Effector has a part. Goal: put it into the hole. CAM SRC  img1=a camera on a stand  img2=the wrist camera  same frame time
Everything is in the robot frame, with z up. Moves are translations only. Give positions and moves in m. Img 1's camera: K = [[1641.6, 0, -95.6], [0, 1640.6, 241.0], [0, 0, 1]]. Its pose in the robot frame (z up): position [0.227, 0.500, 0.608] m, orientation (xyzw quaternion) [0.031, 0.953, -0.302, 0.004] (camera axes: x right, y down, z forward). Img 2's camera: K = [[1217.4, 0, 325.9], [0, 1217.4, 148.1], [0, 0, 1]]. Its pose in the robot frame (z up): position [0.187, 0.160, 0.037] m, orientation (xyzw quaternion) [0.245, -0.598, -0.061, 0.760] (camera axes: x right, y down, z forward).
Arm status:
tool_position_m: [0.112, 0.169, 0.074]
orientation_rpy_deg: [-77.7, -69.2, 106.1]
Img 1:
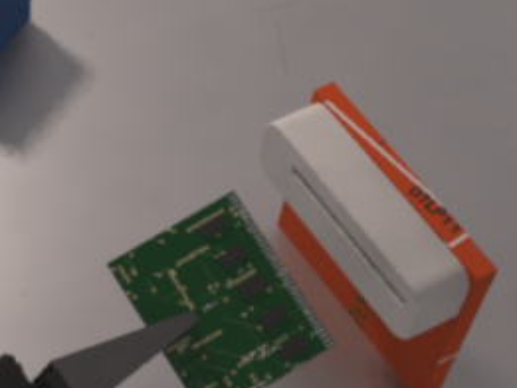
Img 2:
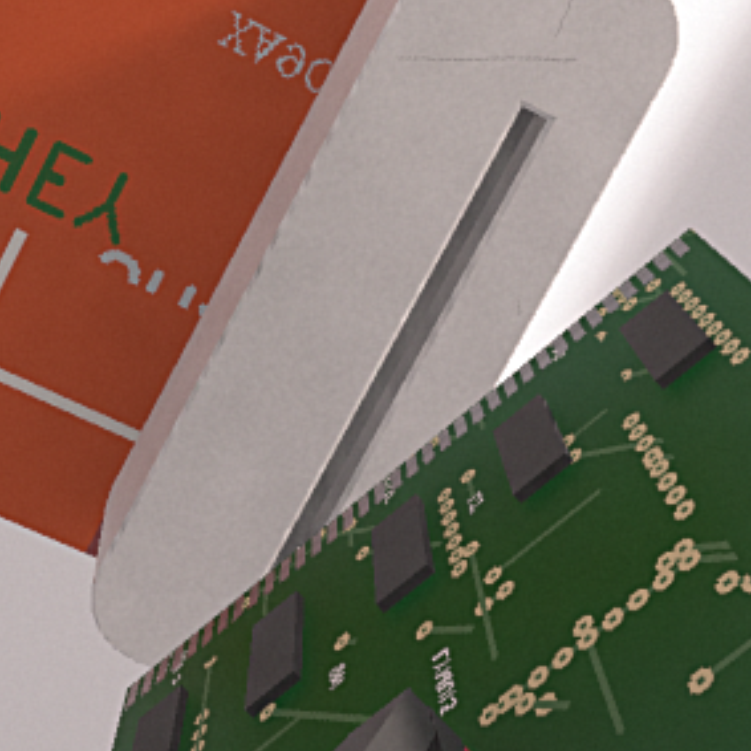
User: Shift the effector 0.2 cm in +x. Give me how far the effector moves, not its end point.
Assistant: [0.002, 0.000, 0.000]
